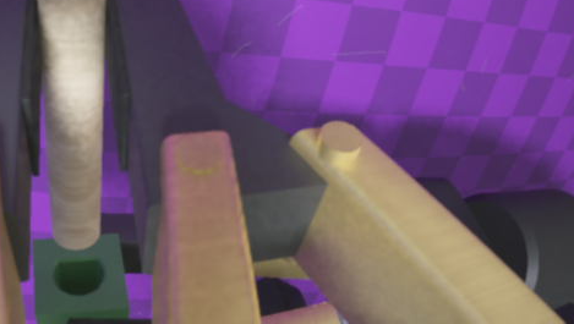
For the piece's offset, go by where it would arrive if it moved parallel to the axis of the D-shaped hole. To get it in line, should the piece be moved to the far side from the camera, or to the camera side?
To the camera side, 2 mm.

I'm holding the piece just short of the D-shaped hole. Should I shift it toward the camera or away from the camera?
I should shift it toward the camera.

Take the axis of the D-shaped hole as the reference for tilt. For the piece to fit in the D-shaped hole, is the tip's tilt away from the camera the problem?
No

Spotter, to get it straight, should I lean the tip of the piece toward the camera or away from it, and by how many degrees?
Away from the camera, 1.9°

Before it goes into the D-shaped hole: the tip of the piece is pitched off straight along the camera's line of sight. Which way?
Toward the lens
